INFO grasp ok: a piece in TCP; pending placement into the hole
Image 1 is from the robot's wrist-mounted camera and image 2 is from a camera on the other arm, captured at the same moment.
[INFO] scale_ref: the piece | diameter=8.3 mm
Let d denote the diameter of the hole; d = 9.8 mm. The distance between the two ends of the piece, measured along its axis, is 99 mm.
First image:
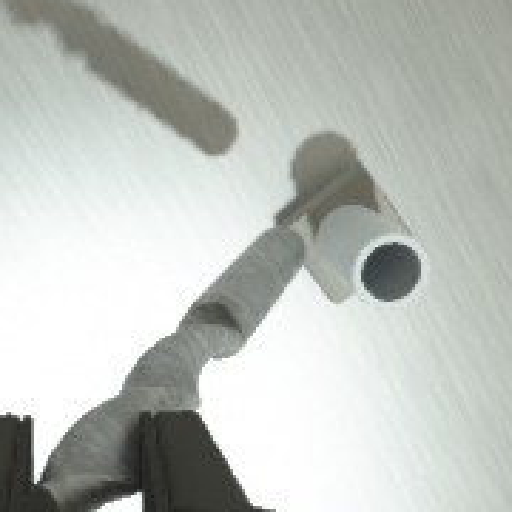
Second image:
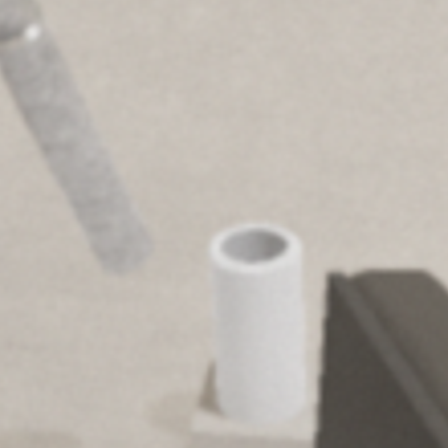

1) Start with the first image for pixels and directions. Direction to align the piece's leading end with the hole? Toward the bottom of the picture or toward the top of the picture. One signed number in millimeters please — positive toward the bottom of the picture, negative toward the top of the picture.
4

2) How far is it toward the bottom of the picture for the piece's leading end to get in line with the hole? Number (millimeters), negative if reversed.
4

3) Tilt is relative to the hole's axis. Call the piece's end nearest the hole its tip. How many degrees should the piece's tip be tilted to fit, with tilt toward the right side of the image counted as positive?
-20°

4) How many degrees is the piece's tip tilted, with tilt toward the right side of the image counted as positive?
20°
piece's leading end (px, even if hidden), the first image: [280, 251]
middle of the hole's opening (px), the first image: [391, 272]
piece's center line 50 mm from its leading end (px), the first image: [202, 343]
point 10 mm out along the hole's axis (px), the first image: [409, 286]
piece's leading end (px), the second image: [127, 256]
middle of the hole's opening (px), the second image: [254, 245]
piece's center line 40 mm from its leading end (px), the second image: [24, 49]
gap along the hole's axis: 5 mm
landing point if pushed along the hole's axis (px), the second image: [130, 286]
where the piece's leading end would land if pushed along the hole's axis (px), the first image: [274, 245]
